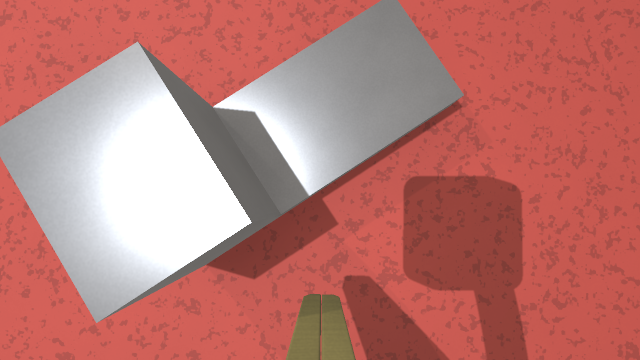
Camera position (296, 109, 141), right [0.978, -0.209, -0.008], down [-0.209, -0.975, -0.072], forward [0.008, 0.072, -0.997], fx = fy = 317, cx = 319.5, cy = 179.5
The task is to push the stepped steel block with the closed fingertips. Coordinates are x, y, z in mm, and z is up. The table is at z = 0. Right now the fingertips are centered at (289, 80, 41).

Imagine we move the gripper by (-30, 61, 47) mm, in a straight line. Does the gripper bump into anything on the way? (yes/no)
yes

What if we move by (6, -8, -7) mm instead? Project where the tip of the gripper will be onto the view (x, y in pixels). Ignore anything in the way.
(344, 313)

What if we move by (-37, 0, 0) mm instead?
(202, 326)

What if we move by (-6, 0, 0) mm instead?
(303, 304)
